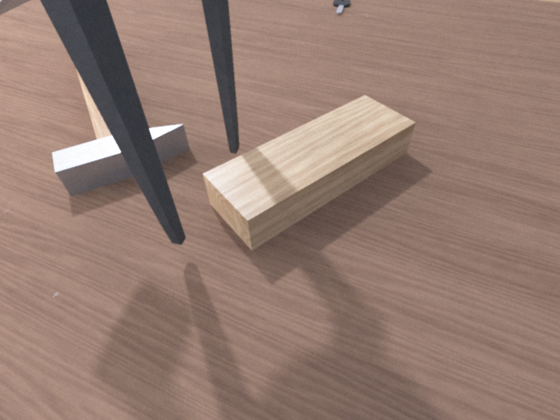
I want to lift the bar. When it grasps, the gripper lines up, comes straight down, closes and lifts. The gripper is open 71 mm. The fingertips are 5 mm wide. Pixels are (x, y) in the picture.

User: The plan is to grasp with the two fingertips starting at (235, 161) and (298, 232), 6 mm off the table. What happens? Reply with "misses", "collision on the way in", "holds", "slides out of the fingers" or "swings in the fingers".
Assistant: holds
